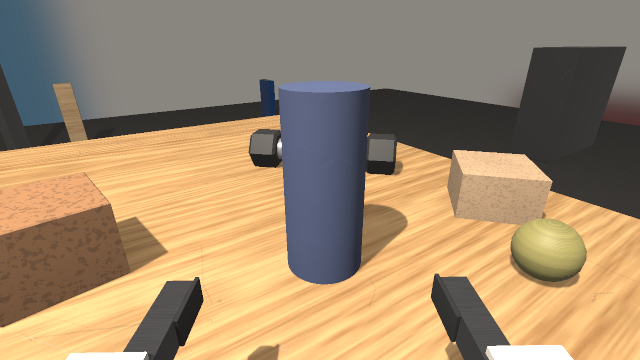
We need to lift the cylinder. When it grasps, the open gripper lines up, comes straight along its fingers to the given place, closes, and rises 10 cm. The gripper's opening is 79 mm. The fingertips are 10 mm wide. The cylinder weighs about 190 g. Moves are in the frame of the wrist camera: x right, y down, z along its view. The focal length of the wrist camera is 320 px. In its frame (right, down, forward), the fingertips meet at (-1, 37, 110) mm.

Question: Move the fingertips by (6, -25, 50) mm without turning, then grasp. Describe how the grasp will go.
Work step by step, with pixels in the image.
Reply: Open fingertips: (251, 205) and (409, 203)
Their height above the table: 59 mm
Way in: clear.
Between the pads: nothing. They close 9 mm short of it.
Answer: The fingers miss it, and close on air.

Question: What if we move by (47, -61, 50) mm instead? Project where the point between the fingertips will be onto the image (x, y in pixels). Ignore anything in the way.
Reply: (412, 132)

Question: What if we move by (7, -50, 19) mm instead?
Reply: (336, 146)
